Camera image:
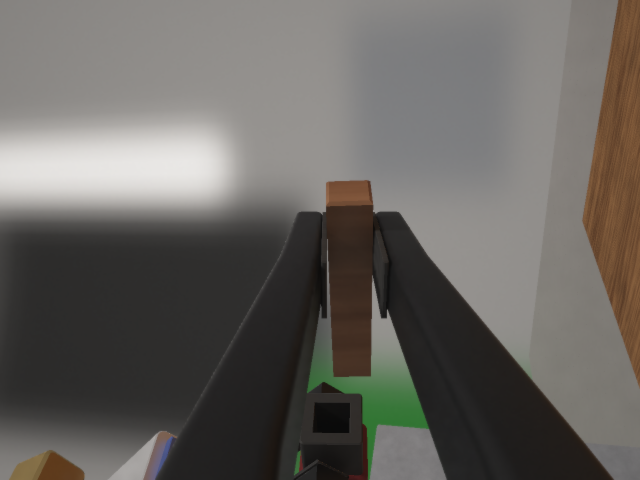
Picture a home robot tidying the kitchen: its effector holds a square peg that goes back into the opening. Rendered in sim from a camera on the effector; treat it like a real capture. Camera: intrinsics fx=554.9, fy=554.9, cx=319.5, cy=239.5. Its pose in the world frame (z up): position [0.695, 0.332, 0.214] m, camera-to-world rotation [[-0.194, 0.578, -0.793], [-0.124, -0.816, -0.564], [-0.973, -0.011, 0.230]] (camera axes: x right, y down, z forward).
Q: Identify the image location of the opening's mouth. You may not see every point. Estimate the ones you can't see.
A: (331, 417)
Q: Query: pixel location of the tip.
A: (351, 364)
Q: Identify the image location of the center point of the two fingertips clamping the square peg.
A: (348, 235)
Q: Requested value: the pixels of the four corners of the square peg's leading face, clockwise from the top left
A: (335, 352), (366, 352), (368, 376), (336, 376)
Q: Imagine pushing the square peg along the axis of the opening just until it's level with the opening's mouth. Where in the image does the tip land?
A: (352, 414)
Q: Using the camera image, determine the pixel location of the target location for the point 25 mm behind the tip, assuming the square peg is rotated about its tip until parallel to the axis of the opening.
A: (349, 298)
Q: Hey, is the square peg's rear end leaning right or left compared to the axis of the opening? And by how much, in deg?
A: 0°
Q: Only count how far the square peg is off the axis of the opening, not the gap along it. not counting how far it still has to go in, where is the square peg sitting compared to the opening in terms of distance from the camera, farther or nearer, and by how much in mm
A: farther, 0.8 mm
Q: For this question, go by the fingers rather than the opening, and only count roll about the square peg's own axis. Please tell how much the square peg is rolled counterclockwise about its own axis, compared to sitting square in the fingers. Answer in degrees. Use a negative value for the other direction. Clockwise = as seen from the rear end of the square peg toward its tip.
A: 0
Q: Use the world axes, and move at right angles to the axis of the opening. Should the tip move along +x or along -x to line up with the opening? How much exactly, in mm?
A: 2.1 mm +x
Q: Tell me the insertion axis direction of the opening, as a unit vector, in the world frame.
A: [0.00, -1.00, 0.07]
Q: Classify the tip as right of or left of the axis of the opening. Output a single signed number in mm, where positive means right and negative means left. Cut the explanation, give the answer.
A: 6.6
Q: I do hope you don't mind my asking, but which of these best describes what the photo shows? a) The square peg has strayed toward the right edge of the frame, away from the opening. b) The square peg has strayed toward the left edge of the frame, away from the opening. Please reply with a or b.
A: a
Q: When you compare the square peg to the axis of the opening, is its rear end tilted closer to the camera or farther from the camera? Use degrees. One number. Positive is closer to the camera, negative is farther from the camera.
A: 0
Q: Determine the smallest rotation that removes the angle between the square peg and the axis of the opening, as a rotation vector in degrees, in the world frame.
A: [0, 0, 0]
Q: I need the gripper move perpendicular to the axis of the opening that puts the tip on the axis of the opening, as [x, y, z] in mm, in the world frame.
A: [2.1, 0.5, 6.3]
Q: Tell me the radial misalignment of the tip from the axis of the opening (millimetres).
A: 6.6
